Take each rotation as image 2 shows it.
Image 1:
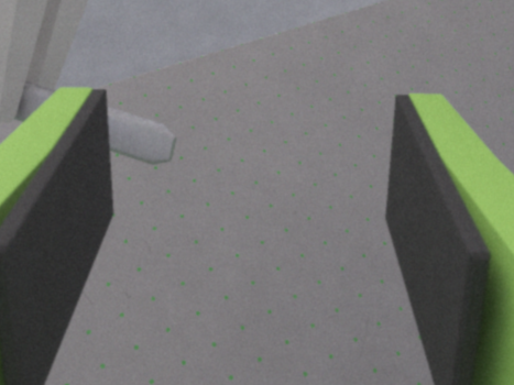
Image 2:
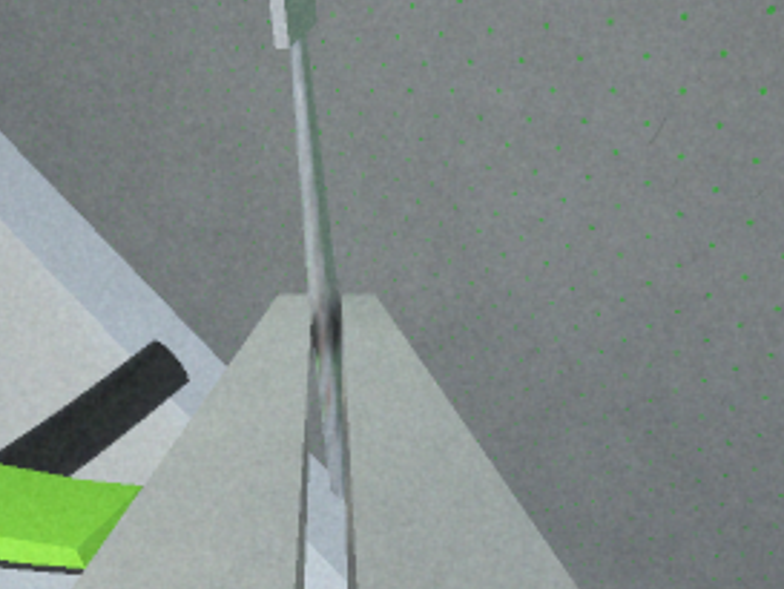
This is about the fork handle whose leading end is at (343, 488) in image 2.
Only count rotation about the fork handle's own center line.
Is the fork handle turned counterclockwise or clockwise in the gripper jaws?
clockwise

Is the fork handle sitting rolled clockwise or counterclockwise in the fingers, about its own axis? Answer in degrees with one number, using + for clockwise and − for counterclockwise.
11
